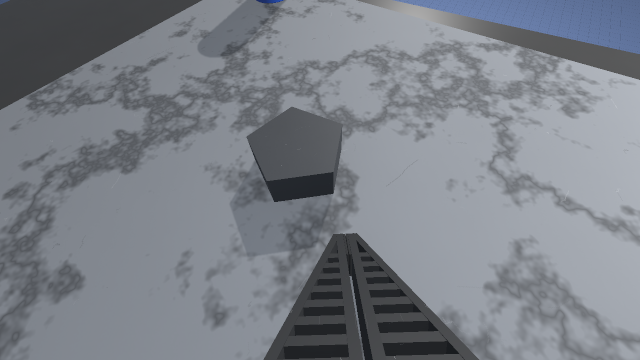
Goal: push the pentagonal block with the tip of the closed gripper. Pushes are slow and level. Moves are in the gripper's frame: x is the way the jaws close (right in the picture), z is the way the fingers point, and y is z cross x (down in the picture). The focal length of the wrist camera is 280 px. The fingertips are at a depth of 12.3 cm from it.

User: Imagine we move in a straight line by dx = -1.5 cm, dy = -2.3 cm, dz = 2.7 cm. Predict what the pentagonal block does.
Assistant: It slides along with almost no turn.

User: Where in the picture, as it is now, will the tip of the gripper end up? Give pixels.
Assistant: [310, 178]

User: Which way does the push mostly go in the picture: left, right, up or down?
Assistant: up

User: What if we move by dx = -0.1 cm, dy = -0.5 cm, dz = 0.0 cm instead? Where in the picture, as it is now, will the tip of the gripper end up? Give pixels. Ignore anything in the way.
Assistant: [341, 233]
